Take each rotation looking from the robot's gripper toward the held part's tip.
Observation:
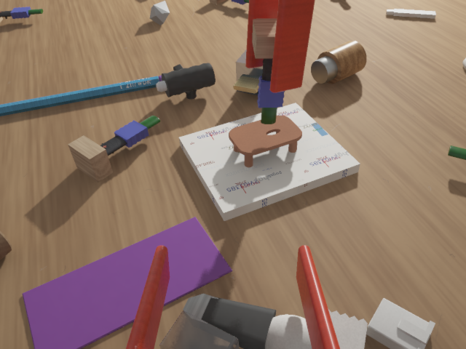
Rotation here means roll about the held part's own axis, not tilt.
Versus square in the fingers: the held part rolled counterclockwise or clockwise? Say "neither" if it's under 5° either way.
Clockwise
